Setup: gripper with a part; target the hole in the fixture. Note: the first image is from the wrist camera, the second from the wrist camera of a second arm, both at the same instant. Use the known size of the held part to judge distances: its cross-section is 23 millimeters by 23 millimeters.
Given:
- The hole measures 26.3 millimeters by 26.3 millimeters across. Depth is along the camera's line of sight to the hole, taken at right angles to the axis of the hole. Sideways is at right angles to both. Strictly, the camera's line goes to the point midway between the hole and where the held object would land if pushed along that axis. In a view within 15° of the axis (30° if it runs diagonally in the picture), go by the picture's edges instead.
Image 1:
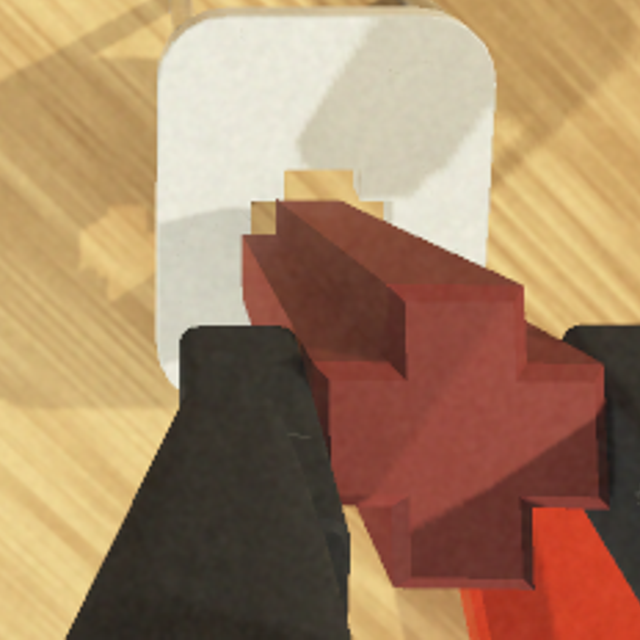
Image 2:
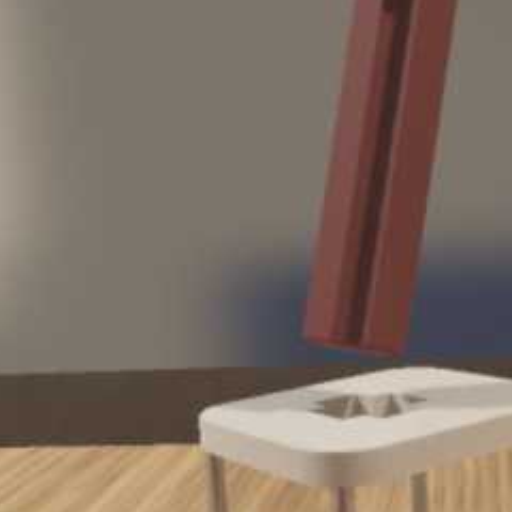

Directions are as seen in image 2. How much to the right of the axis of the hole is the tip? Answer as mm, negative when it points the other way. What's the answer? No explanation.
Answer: -2.7
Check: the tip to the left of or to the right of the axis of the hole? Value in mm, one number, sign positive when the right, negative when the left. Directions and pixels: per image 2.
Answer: -2.7
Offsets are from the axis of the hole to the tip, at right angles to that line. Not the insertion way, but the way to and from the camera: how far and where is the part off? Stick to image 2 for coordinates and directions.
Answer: 3.5 mm too far from the camera
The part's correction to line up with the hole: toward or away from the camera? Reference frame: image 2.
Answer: Toward
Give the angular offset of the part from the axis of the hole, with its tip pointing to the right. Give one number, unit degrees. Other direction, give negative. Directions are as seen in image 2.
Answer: -12.1
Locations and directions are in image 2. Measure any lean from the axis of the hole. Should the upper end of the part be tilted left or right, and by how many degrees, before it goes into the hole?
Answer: Left, 12.1 degrees
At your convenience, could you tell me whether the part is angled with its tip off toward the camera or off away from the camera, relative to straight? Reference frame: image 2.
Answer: Toward
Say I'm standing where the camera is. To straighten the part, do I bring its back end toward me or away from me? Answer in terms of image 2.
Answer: Toward
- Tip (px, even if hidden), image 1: (307, 266)
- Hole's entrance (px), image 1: (321, 237)
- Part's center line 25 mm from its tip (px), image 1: (325, 285)
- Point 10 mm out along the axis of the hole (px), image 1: (329, 259)
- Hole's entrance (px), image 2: (367, 405)
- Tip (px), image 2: (353, 350)
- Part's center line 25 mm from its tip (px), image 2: (368, 247)
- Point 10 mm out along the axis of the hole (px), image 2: (365, 363)
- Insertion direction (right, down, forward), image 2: [0.07, 0.99, 0.11]
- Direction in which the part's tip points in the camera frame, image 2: [-0.16, 0.98, -0.08]
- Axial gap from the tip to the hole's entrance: 12.9 mm
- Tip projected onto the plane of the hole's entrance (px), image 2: (356, 402)
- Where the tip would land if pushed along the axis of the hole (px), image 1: (297, 237)
